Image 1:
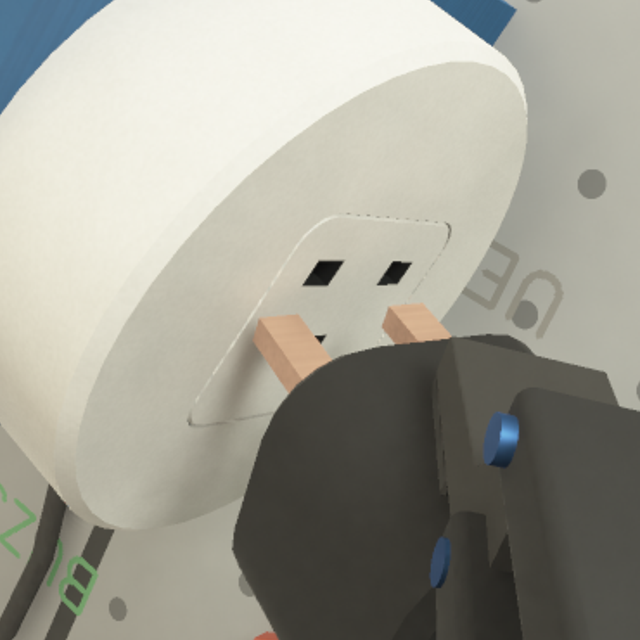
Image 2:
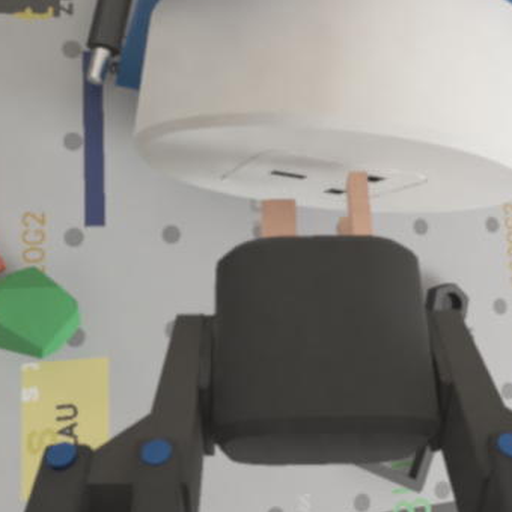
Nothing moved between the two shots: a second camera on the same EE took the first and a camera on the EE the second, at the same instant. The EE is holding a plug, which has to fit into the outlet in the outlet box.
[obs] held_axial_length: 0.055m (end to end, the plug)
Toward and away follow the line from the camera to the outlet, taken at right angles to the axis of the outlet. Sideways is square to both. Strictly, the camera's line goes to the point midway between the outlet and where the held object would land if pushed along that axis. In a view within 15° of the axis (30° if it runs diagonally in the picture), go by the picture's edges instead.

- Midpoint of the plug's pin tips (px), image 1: (323, 368)
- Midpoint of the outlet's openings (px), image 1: (329, 320)
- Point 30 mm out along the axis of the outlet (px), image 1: (464, 449)
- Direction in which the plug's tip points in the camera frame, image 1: [-0.49, -0.56, 0.67]
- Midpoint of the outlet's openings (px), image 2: (317, 179)
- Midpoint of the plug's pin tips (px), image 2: (310, 201)
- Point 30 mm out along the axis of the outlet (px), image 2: (305, 303)
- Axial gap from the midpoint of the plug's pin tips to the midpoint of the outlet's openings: 6.8 mm
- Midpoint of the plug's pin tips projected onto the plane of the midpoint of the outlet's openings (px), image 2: (313, 173)
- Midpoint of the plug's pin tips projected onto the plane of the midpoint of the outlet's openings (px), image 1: (293, 340)

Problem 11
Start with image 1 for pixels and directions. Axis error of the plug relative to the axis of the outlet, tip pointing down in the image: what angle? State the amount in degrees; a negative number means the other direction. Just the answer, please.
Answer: -7.1

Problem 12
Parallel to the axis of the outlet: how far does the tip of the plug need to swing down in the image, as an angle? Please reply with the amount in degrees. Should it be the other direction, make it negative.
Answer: 7.1

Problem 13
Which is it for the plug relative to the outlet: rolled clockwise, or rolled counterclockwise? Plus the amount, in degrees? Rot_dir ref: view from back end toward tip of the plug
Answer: Counterclockwise, 18.5°

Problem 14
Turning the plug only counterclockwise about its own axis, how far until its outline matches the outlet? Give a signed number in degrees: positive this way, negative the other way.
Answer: -18.5

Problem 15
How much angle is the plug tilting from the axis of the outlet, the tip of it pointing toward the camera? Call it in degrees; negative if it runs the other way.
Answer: -18.5

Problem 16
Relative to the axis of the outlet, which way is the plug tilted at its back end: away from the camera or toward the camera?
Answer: Toward

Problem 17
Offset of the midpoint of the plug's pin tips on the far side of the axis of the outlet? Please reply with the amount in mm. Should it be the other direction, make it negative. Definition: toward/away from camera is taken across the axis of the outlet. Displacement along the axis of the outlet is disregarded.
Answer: -4.6

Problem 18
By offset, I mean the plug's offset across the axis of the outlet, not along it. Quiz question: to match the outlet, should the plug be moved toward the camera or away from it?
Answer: Away from it

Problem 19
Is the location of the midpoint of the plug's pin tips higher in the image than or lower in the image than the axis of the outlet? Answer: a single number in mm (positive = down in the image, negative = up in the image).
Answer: 6.0
